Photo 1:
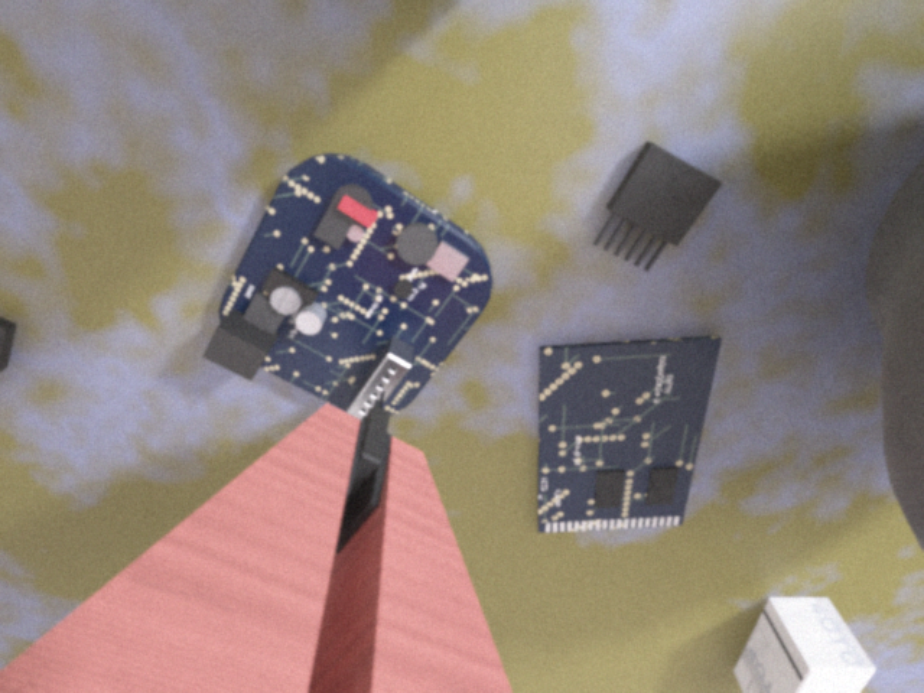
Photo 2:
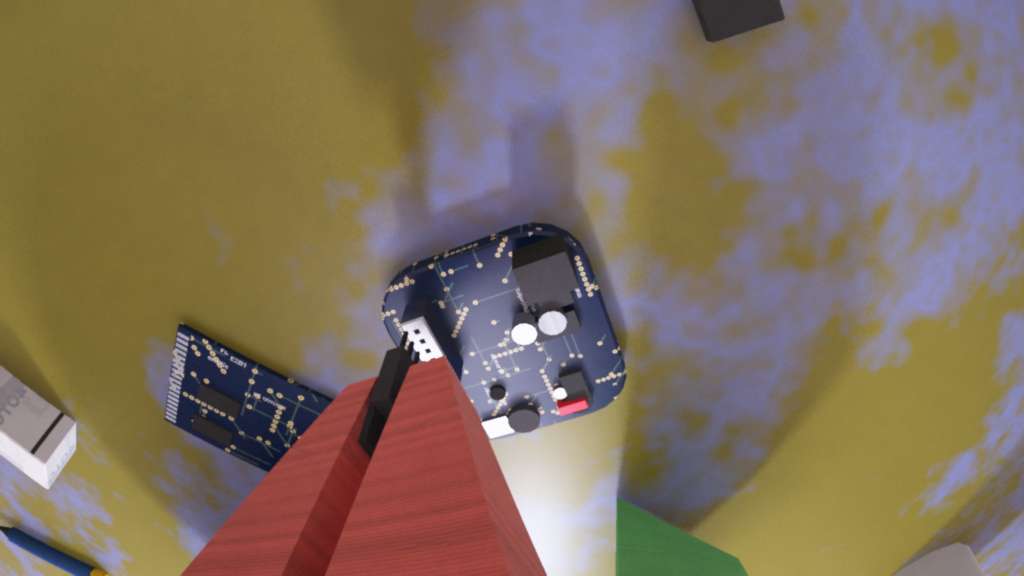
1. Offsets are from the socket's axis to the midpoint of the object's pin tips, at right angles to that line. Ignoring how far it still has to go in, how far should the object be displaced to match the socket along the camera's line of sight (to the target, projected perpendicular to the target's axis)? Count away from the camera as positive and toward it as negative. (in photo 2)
+2.4 mm
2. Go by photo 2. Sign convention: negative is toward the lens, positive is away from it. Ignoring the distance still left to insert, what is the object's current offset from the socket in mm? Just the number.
-2.4
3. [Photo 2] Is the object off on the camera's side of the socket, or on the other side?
the camera's side
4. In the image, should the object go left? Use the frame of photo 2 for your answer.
No
